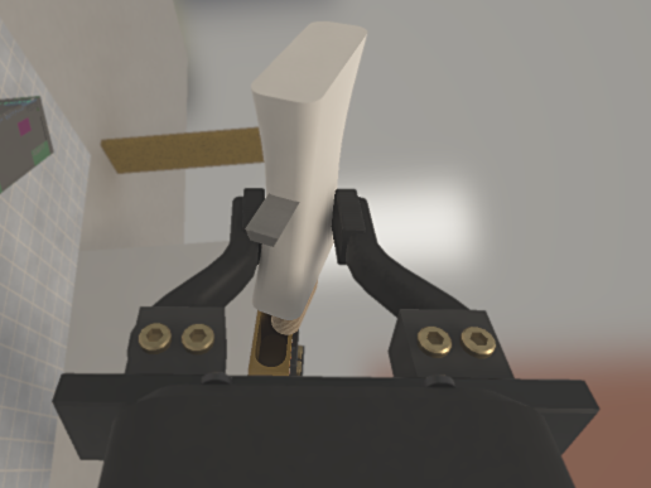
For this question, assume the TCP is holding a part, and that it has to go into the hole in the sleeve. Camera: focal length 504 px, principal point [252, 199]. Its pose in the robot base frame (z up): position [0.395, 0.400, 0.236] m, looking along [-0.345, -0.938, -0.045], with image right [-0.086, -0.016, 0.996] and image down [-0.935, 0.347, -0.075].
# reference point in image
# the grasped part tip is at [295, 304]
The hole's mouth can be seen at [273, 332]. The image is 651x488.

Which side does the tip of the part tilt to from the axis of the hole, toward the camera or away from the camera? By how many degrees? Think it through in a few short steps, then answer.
Tip at [295, 304]
50 mm back along its center line: [305, 168]
If it were straight, that would be at [305, 168]
The difference has a component of 0.0 px toward the camera
At about 2.47 px/mm, that's 0.0 / 2.47 = 0.0 mm
Its tail end leans asin(0.0 / 50) = 0° that way
Answer: 0°
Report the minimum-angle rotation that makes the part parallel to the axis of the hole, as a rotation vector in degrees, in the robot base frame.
[0, 0, 0]
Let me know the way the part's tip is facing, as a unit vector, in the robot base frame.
[-0.94, -0.32, -0.08]
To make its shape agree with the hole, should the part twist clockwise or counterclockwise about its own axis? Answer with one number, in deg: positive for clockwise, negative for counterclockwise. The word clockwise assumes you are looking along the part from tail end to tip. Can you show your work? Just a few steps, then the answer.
Across its tip, its midline runs from [282, 300] to [307, 309]
Matched to the hole, that would run from [281, 303] to [308, 306]
So it's rolled about 16° clockwise
Answer: -16
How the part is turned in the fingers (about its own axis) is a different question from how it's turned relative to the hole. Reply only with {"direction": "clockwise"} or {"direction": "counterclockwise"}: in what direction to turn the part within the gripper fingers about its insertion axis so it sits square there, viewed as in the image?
{"direction": "counterclockwise"}
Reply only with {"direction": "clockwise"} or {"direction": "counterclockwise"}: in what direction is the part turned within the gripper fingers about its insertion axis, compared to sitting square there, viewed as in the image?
{"direction": "clockwise"}
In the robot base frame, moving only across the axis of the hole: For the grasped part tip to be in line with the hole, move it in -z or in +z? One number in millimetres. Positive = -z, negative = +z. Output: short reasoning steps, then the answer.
Move right ≈ -6.2 mm, along [-0.11, 0.08, 0.99]
Move away from the camera ≈ -1.5 mm, along [0.31, -0.94, 0.11]
z: -6.2 × 0.99 + -1.5 × 0.11 = -6.3 mm
Answer: 6.3
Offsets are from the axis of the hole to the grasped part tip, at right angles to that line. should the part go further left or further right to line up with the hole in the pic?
further left
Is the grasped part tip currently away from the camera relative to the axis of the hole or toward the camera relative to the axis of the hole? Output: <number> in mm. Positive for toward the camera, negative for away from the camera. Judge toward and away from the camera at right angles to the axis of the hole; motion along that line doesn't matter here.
-1.5
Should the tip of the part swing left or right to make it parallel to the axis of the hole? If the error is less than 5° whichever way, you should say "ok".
ok
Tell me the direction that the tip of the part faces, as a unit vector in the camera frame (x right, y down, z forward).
[0.00, 0.78, 0.63]
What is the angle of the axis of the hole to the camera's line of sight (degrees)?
36
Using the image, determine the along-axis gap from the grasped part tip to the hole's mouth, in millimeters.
12.1
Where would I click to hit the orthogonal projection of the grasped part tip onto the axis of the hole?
[274, 307]
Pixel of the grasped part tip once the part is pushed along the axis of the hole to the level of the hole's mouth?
[293, 329]
